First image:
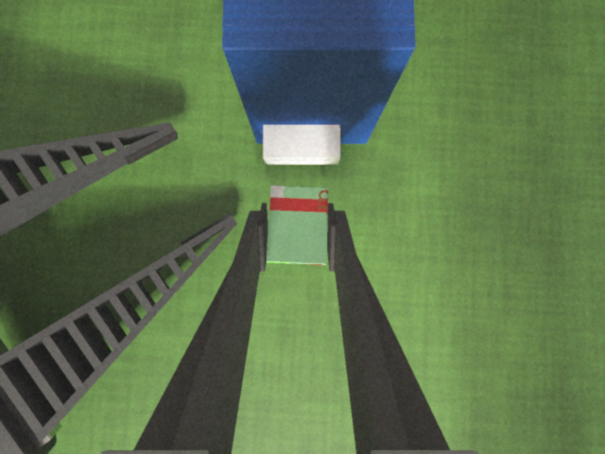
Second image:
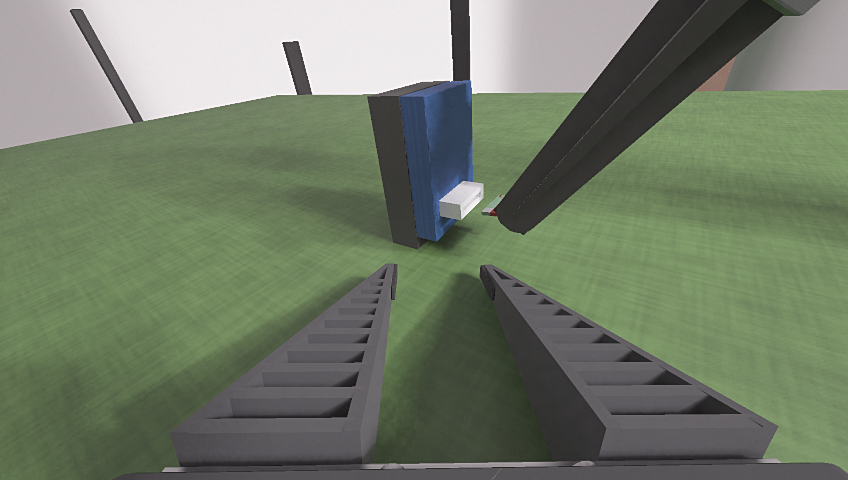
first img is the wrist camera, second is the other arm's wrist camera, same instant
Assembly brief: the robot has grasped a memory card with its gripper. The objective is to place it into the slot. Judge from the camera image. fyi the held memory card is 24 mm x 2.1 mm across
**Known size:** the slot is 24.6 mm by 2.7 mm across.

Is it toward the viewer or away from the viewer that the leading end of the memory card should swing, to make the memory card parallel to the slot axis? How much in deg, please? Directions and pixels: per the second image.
5 degrees toward
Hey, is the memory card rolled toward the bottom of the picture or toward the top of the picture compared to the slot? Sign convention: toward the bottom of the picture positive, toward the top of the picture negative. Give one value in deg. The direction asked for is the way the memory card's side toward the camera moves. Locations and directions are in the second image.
0
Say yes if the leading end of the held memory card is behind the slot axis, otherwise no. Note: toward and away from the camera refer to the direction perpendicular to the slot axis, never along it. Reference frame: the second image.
no
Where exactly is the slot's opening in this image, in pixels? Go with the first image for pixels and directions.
(301, 160)
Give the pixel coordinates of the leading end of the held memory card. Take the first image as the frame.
(299, 187)
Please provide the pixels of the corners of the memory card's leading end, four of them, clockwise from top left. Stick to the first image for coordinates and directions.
(271, 185), (328, 187), (328, 189), (271, 187)
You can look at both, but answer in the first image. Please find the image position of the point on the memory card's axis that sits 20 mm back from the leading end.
(297, 234)
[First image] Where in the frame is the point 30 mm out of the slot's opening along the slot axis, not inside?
(301, 231)
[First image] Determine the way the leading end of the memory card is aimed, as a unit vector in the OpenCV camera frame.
[0.04, -0.97, 0.23]
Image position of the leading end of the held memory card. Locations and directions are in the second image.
(490, 204)
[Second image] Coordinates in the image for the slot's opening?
(472, 201)
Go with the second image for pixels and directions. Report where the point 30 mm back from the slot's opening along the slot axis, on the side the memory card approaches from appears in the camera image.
(523, 209)
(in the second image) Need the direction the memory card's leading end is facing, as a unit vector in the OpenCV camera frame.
[-0.80, -0.13, 0.58]
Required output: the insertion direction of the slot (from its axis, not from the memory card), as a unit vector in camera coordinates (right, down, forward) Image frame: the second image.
[-0.84, -0.21, 0.49]
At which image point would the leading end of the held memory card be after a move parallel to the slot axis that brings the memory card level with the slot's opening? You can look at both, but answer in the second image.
(472, 201)
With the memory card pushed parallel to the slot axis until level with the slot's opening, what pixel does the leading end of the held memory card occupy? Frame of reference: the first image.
(299, 160)
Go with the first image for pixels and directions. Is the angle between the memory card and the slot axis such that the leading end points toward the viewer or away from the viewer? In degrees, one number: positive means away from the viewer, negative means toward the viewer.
7
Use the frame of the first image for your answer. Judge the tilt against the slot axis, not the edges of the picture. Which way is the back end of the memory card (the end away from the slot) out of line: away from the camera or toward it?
Toward it
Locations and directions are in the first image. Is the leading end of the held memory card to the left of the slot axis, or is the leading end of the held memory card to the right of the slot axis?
left
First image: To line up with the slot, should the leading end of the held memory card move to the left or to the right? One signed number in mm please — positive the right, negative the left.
0.8
